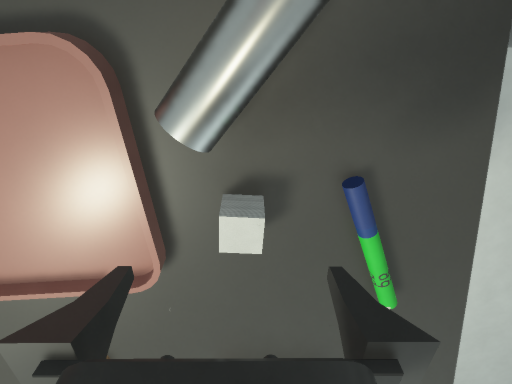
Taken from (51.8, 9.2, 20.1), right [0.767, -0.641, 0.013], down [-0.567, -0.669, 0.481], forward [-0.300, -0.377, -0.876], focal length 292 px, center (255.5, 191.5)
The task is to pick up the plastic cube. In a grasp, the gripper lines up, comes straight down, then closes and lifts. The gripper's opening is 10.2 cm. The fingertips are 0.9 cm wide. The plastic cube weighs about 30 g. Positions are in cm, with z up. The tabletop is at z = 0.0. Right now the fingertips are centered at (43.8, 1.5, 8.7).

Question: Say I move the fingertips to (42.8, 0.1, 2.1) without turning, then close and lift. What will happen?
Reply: It's held firmly, and lifts cleanly.

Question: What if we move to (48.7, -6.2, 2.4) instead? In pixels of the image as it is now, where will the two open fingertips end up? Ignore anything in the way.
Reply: (283, 237) and (417, 238)

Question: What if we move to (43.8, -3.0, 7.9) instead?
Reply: (196, 303) and (364, 303)
